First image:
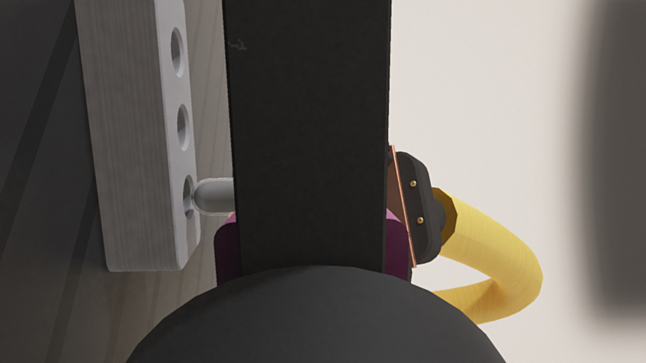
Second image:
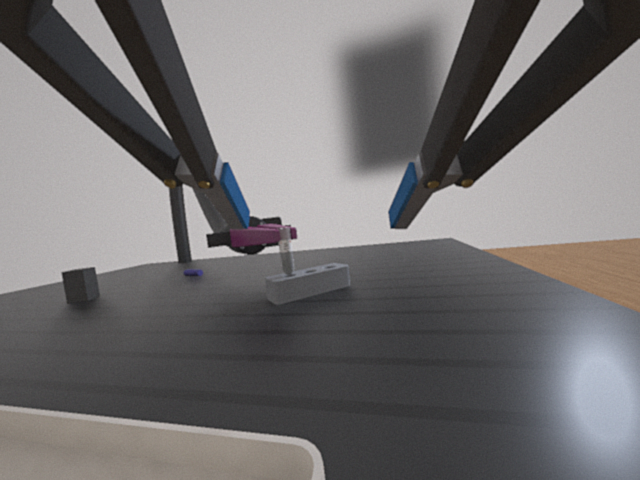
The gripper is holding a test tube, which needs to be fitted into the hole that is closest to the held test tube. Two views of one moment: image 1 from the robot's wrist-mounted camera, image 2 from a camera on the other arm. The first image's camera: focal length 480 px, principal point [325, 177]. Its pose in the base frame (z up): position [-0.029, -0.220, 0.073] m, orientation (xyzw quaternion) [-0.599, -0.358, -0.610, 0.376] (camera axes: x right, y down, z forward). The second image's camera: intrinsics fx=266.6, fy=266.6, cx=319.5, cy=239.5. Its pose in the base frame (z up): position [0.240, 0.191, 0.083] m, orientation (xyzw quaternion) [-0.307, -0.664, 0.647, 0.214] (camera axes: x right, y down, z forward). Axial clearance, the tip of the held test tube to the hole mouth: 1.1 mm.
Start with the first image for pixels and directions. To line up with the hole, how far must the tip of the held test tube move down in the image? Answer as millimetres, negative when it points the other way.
0

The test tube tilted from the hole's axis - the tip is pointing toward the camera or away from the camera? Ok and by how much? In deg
0°

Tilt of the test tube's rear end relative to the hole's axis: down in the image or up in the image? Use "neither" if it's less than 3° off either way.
neither

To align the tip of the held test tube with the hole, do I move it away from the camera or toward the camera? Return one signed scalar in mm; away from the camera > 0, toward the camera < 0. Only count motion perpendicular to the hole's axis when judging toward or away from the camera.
0
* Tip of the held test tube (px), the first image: [191, 197]
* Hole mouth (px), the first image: [189, 197]
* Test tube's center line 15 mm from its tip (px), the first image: [230, 196]
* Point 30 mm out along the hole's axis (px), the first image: [266, 196]
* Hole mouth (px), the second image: [288, 275]
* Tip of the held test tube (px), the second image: [288, 274]
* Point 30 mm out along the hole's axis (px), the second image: [285, 249]
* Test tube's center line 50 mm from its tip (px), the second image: [283, 231]
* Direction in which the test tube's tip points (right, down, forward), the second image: [0.11, 0.99, 0.07]
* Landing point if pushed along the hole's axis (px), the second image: [288, 275]
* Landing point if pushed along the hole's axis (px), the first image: [189, 197]
